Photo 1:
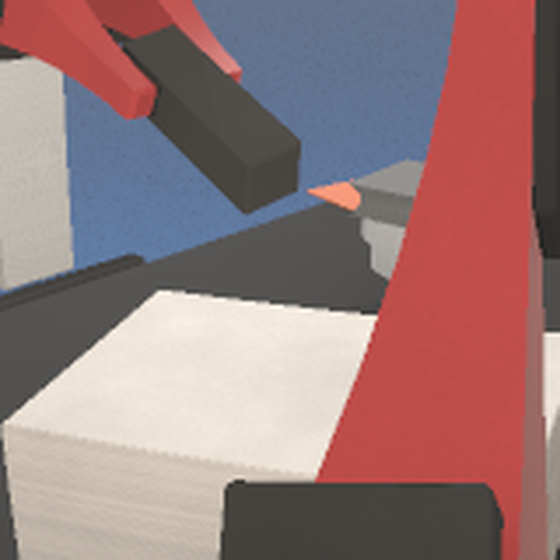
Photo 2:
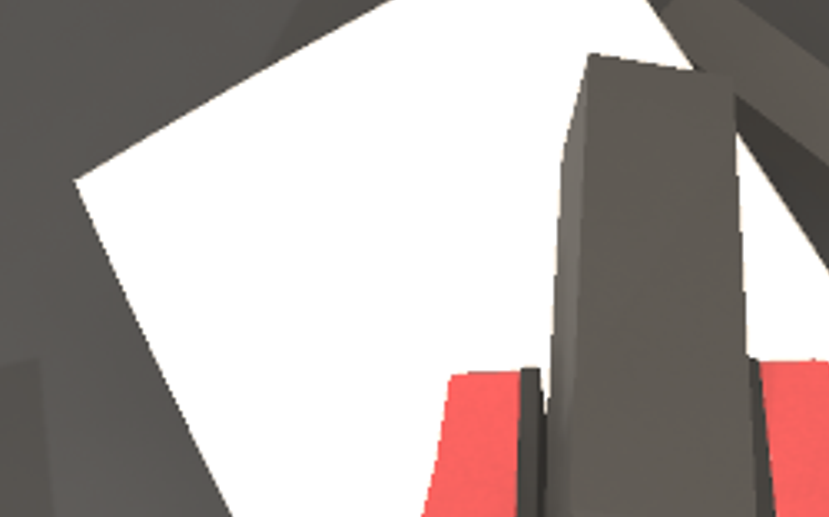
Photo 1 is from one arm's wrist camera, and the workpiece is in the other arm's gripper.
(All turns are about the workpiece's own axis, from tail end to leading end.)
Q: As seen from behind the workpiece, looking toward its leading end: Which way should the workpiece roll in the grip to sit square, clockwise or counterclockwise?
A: counterclockwise

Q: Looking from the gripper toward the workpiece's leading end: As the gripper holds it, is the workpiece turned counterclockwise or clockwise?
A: clockwise
